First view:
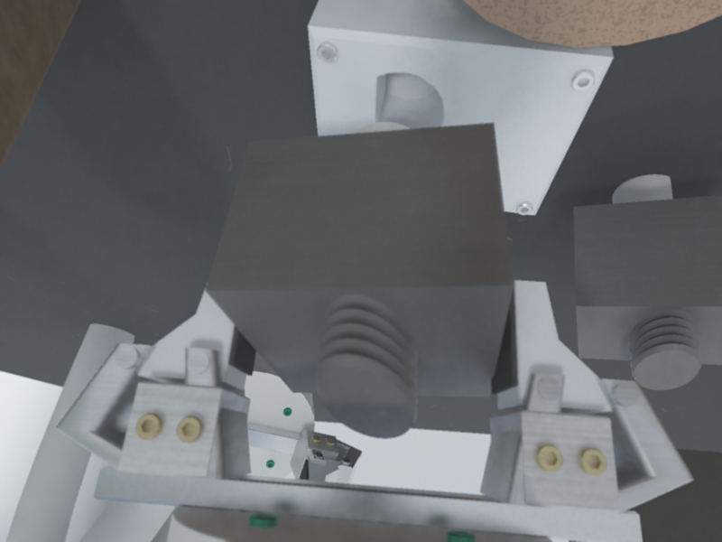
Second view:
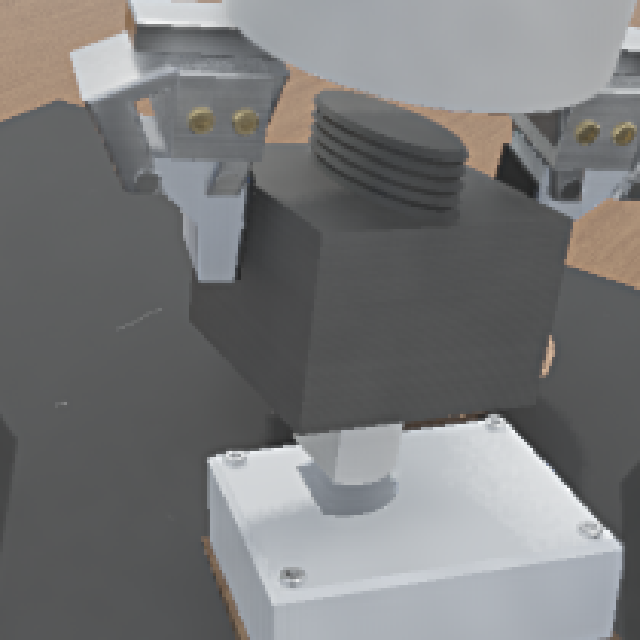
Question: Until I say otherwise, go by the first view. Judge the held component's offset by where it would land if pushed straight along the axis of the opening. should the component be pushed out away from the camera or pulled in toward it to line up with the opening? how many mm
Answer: pulled in toward the camera, 6.8 mm
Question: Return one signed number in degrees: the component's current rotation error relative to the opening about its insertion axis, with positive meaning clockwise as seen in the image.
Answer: -9
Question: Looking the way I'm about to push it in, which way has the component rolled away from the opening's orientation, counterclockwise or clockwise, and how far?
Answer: Counterclockwise, 9°.
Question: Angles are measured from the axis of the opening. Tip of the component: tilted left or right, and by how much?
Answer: Left by 6°
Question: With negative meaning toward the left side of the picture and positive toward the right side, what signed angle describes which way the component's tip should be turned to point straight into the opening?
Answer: +6°
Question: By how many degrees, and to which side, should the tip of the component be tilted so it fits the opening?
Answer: 6° to the right
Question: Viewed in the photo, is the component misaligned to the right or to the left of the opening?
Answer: Left
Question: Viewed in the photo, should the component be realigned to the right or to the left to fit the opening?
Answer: Right
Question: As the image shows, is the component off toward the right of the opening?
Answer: No
